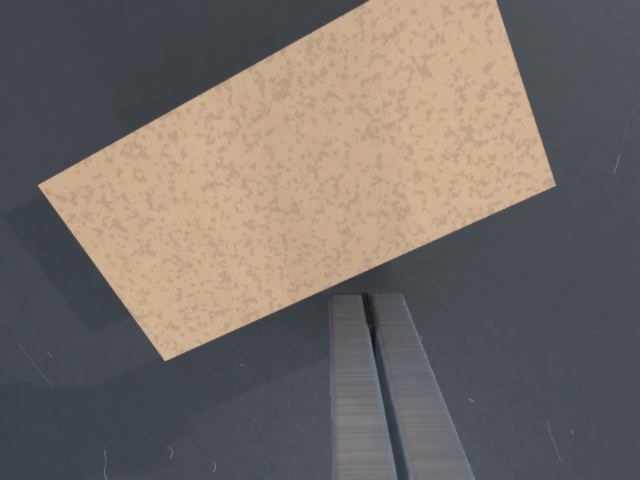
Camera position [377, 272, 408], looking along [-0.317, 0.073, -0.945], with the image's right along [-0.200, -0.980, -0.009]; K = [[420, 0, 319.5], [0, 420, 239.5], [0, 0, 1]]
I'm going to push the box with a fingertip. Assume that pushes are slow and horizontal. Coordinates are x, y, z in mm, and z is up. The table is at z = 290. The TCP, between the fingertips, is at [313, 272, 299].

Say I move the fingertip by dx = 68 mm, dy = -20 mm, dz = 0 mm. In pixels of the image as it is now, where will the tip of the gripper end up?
[401, 59]

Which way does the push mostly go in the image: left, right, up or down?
up

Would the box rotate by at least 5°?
Yes.
